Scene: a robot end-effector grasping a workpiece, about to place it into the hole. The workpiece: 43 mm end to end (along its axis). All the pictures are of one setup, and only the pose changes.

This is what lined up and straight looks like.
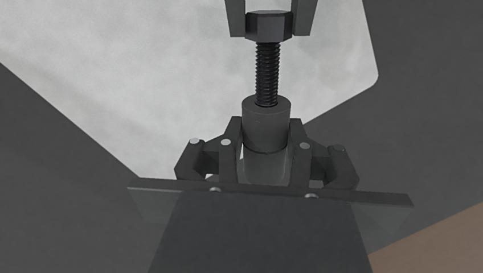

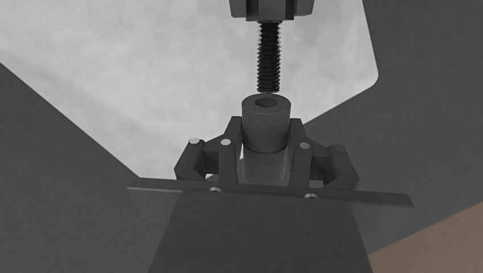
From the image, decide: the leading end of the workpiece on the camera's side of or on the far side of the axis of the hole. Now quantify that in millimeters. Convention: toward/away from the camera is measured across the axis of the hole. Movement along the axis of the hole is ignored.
1.4 mm to the camera's side
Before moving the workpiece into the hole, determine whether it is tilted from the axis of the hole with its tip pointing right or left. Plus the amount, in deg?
1 deg right
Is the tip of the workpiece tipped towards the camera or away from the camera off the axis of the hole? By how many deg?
8 deg towards
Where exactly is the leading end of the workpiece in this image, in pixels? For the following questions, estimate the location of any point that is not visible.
(268, 90)
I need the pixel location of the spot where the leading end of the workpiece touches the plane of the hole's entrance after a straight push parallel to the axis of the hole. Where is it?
(267, 103)

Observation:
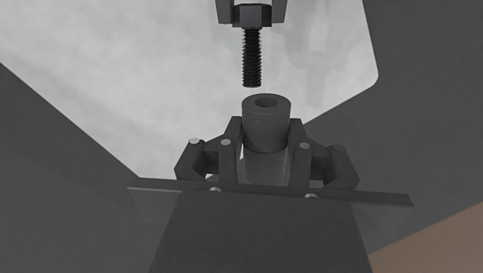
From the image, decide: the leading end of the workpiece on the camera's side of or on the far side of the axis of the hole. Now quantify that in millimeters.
19.7 mm to the far side
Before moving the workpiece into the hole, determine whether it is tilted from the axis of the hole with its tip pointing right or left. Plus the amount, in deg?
0 deg
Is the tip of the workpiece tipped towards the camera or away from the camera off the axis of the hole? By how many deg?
8 deg towards
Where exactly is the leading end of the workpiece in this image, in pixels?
(251, 85)
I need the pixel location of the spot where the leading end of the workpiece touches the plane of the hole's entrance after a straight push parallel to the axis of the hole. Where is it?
(251, 88)

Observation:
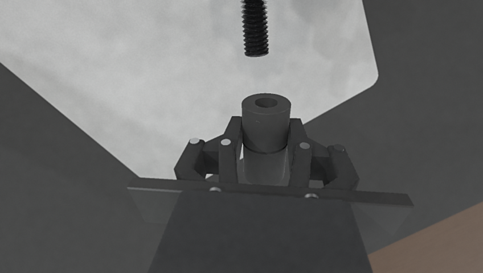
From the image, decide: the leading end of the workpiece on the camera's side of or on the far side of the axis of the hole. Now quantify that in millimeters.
0.9 mm to the far side
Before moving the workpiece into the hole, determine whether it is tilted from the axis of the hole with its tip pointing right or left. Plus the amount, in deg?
4 deg right
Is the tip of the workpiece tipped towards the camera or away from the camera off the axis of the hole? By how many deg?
0 deg
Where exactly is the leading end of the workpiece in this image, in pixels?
(256, 54)
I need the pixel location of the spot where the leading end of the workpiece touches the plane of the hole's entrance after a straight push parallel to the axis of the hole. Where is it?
(256, 101)

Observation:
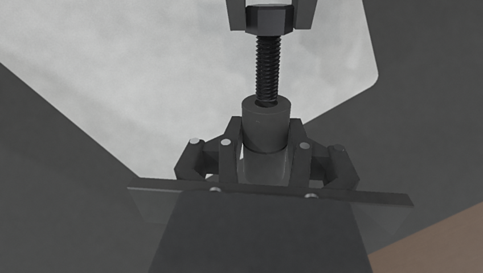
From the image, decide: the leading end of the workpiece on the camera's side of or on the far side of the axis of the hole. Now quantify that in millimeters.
0.0 mm
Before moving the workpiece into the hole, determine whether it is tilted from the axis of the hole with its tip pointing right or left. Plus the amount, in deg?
0 deg
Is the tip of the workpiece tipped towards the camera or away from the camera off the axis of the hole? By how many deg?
0 deg
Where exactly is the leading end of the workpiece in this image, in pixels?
(266, 97)
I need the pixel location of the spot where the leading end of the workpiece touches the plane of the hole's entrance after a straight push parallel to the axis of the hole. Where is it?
(266, 102)

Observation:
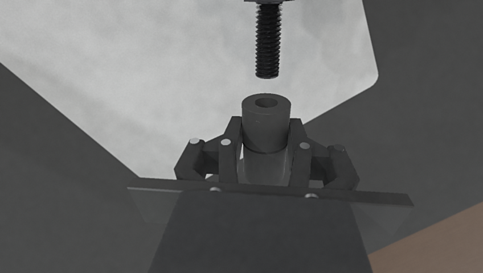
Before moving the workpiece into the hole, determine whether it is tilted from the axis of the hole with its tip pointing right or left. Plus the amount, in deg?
0 deg
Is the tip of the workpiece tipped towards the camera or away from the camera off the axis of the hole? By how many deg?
0 deg
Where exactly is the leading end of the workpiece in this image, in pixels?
(267, 75)
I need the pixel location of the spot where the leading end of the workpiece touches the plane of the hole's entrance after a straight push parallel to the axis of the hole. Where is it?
(266, 102)

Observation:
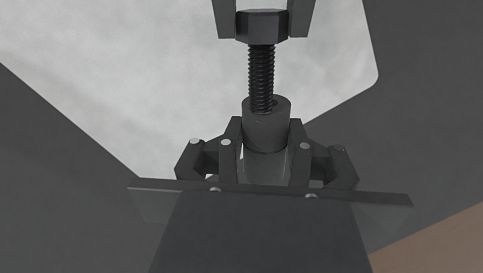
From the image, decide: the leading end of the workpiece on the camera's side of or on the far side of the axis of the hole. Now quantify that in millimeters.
11.7 mm to the camera's side
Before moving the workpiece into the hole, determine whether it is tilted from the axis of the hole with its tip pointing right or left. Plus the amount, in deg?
0 deg
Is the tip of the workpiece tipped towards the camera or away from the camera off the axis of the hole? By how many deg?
0 deg
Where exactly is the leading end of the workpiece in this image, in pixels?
(260, 109)
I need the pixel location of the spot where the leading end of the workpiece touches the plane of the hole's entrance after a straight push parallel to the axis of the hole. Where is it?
(260, 112)

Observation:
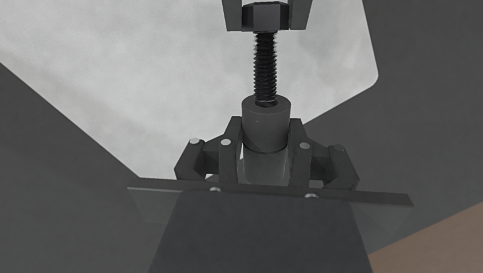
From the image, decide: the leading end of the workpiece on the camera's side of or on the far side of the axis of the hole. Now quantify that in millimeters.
3.6 mm to the camera's side
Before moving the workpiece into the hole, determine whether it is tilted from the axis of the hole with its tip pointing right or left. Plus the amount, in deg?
2 deg right
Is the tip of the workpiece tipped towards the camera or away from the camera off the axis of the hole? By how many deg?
9 deg towards
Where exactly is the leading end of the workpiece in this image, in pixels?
(265, 99)
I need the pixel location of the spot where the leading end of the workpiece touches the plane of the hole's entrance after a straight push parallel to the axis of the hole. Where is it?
(264, 105)
